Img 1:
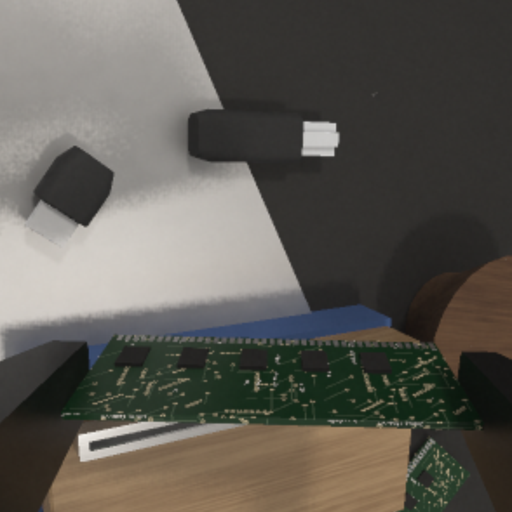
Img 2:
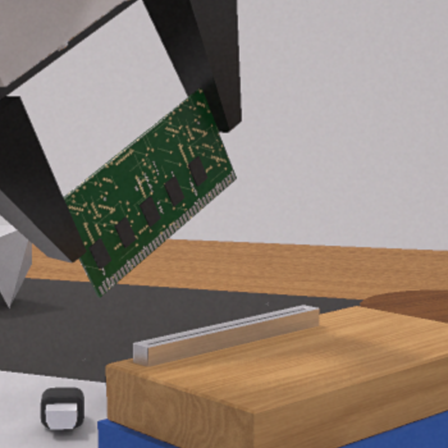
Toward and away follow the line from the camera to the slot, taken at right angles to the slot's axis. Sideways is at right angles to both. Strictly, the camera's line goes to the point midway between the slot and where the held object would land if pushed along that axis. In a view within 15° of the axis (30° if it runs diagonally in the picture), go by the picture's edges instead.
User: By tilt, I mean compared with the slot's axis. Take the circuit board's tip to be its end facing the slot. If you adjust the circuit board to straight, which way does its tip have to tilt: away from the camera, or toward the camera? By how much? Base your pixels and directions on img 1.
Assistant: Toward the camera, 19.9 degrees
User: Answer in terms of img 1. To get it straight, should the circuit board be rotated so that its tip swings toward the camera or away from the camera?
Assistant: Toward the camera
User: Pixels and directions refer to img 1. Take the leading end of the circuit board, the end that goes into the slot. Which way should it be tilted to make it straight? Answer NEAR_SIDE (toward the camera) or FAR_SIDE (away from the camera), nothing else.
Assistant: NEAR_SIDE
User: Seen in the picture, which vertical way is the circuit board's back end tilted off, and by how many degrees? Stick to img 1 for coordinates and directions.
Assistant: Down, 21.0°
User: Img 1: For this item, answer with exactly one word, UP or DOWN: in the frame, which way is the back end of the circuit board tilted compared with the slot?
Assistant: DOWN
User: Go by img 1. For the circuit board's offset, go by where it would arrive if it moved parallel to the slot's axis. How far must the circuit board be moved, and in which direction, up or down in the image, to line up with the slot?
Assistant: 25.1 mm down
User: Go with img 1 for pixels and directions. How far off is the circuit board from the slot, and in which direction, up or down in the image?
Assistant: 25.1 mm up
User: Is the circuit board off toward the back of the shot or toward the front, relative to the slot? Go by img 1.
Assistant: Toward the front
